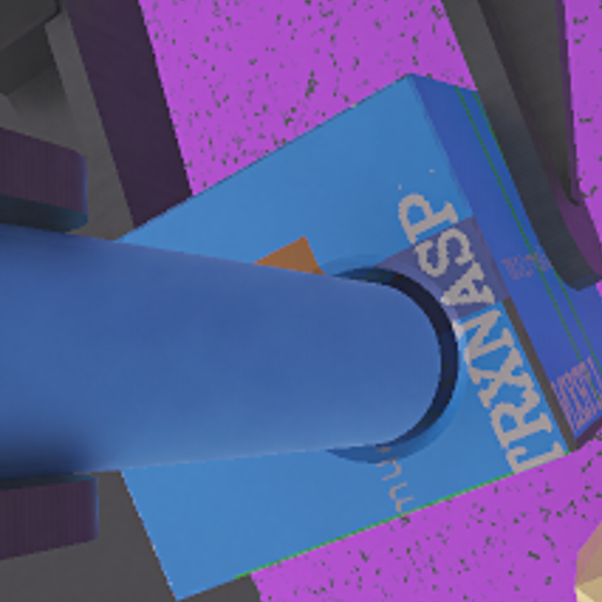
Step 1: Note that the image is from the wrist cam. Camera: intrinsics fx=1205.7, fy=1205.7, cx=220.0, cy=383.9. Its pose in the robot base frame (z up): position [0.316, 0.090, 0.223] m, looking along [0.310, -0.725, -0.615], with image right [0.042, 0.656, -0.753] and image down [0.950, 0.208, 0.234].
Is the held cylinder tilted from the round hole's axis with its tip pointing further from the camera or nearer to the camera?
Nearer
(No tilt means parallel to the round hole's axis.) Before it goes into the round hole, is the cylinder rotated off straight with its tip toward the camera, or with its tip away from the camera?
It's rotated with its tip toward the camera.
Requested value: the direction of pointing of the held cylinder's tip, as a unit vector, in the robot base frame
[0.28, -0.26, -0.92]
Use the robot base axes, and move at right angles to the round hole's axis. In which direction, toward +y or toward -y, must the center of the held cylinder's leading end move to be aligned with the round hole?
-y
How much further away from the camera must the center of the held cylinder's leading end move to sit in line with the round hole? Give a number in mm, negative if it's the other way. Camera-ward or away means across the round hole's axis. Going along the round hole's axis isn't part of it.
1.9
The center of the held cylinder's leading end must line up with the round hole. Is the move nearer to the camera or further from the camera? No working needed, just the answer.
Further
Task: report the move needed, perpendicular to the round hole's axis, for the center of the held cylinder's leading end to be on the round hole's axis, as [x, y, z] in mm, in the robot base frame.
[0.3, -1.8, 0.8]
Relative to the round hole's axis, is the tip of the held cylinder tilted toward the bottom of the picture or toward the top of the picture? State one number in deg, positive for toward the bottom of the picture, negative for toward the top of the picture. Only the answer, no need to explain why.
9
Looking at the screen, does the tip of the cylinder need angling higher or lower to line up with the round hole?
Higher
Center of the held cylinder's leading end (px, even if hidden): (370, 364)
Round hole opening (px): (365, 360)
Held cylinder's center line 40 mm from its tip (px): (52, 354)
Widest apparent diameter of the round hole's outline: 183 px
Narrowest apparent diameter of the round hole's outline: 171 px
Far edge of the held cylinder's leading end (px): (315, 385)
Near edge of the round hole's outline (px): (449, 329)
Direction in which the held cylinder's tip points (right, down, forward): [0.54, 0.00, 0.84]
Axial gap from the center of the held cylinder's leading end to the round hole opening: 4.0 mm
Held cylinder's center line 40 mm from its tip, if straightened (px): (115, 459)
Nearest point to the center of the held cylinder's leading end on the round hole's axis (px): (348, 366)
